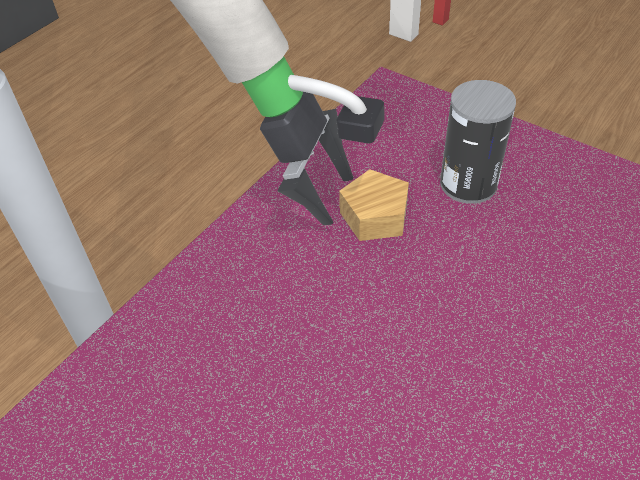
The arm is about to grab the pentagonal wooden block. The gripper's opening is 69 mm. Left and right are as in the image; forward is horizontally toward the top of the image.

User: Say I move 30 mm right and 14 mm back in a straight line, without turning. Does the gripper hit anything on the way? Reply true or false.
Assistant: true
